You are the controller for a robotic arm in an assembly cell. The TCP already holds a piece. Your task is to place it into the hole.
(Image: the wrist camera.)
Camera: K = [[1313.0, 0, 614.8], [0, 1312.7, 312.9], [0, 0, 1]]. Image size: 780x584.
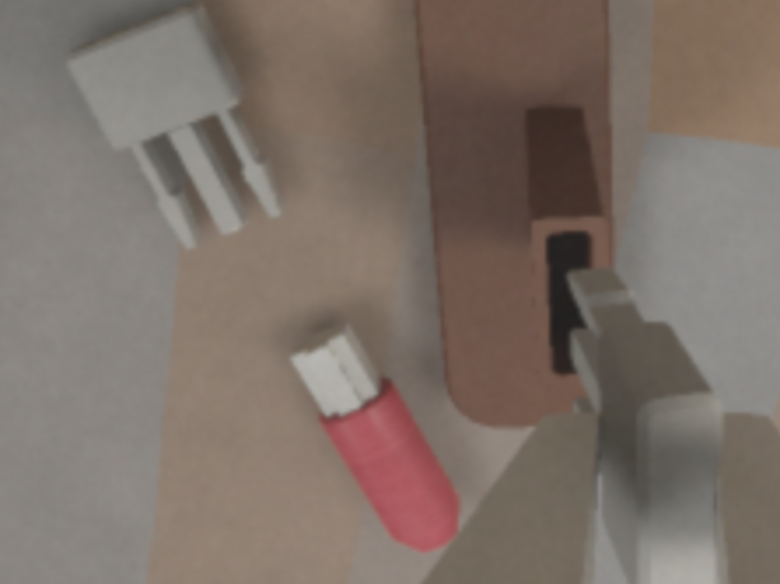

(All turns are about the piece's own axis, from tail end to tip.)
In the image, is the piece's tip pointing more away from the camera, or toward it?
Away

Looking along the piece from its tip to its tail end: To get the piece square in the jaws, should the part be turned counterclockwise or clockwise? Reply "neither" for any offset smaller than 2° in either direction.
neither

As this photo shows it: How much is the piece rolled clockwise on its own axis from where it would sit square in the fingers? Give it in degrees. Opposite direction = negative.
0
